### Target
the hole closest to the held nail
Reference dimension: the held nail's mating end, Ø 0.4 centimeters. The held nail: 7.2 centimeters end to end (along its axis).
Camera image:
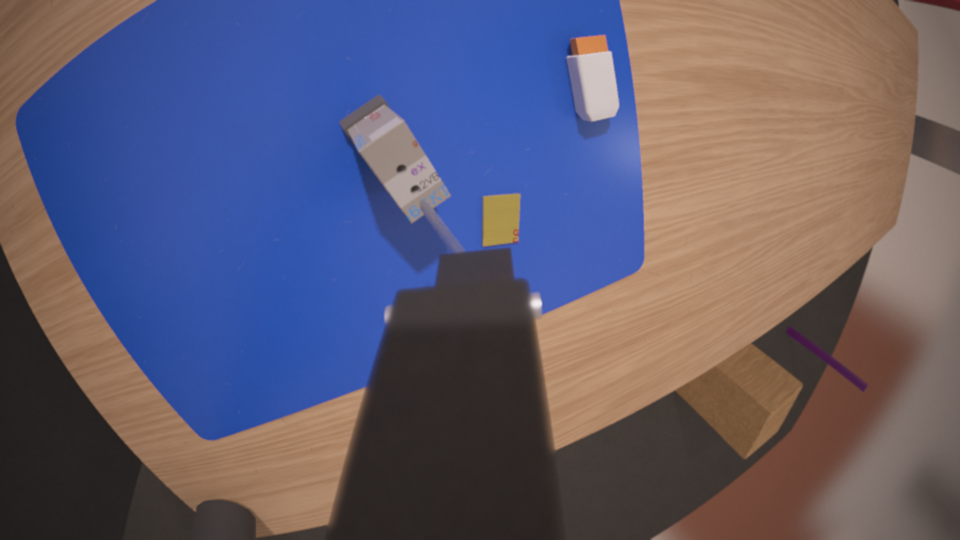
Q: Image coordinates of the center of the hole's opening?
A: (415, 189)

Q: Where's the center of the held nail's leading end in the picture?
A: (420, 200)

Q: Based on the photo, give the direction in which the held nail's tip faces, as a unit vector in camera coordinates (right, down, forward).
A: [-0.40, -0.55, 0.74]

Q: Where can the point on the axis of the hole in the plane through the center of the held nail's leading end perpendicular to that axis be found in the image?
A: (427, 205)

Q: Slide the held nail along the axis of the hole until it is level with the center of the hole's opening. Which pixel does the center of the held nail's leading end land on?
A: (409, 185)

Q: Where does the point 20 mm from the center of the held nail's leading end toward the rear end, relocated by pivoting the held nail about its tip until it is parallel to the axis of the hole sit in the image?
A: (436, 222)

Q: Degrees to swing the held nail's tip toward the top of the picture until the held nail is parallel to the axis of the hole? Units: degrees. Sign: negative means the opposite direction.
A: 0

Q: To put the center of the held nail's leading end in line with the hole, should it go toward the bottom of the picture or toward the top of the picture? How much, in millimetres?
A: 2.6 mm down

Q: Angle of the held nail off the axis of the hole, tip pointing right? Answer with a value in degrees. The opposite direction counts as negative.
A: 0

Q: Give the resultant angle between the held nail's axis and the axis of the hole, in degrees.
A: 0
